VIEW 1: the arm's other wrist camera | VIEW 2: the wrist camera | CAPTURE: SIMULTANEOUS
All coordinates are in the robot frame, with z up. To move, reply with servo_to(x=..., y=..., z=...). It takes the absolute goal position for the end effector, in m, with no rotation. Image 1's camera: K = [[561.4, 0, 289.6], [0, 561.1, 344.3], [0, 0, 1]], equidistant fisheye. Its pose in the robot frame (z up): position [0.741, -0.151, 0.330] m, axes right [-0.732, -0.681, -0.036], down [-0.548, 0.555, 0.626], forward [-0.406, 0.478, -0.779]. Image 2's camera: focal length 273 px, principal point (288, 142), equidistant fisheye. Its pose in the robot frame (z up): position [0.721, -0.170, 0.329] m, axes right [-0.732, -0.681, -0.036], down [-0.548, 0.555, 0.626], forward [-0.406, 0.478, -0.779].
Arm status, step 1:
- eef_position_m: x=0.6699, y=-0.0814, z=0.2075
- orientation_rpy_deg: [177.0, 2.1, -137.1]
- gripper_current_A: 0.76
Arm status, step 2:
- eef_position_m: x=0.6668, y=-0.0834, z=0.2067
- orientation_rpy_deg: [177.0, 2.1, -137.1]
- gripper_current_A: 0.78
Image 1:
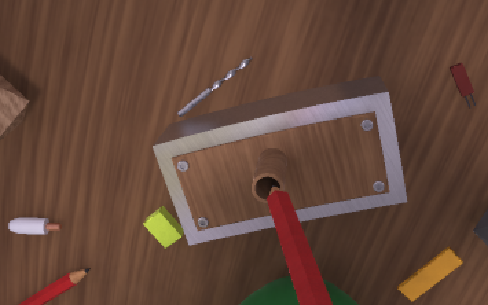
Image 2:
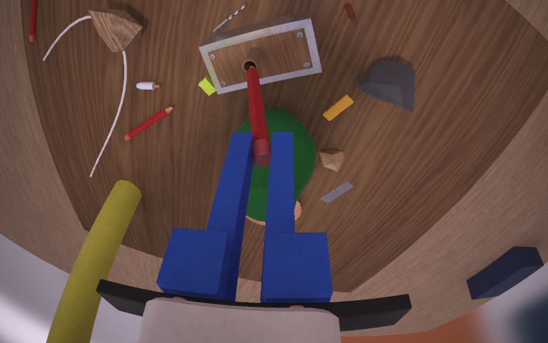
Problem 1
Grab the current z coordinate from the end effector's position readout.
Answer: 0.2067 m
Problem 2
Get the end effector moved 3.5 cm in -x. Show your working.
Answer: Now at x=0.6668, y=-0.0834, z=0.2067
Move by x=-0.0350, y=0.0000, z=0.0000
x: 0.6668 - 0.0350 = 0.6318
y: -0.0834 + 0.0000 = -0.0834
z: 0.2067 + 0.0000 = 0.2067
So: servo_to(x=0.6318, y=-0.0834, z=0.2067)
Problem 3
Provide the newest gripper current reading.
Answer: 0.78 A
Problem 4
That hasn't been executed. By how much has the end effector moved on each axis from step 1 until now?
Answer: x=-0.0031, y=-0.0020, z=-0.0008
